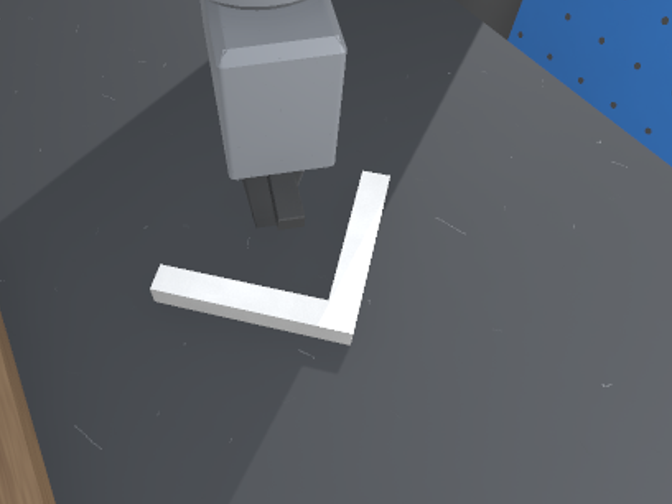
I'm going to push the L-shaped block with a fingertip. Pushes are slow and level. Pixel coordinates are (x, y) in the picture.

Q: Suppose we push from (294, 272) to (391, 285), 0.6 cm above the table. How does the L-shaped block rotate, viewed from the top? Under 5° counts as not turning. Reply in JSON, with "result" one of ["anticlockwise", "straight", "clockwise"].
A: {"result": "straight"}
